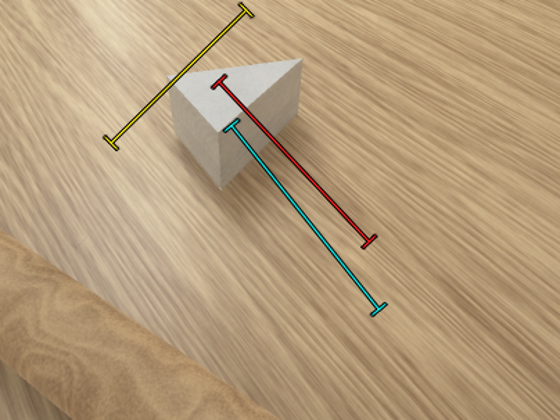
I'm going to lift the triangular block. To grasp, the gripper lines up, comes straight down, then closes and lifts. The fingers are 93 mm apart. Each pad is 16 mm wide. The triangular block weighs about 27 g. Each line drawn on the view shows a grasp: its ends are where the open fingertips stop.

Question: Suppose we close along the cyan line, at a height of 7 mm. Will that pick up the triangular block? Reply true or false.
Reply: false
